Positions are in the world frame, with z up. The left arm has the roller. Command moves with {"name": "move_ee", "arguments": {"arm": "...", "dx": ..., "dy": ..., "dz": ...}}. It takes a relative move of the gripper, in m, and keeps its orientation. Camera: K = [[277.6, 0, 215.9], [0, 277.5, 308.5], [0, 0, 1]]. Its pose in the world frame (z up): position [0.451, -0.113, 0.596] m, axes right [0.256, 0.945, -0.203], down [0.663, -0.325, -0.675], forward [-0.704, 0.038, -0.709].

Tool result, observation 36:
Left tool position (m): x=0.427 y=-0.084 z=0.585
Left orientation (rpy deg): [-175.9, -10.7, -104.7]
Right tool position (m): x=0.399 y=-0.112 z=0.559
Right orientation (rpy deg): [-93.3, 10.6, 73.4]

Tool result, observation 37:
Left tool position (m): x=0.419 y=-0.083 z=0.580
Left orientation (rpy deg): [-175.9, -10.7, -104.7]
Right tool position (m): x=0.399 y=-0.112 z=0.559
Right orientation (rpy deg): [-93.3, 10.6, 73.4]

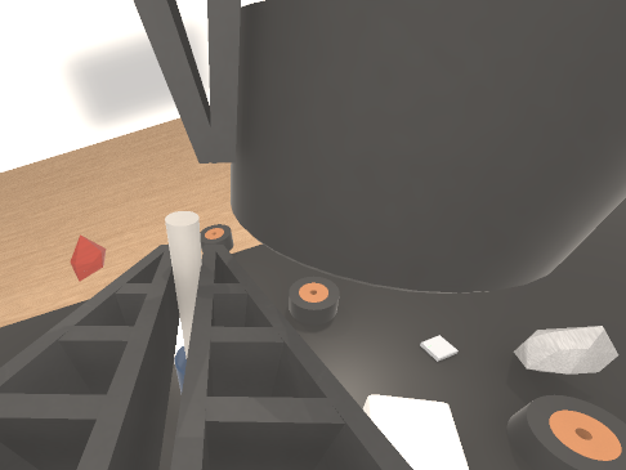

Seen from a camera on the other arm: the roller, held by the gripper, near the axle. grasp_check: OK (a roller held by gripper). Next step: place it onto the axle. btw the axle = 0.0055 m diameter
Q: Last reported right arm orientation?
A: [-93.3, 10.6, 73.4]

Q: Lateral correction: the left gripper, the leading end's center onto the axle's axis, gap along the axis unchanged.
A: {"name": "move_ee", "arguments": {"arm": "left", "dx": -0.009, "dy": -0.027, "dz": 0.005}}
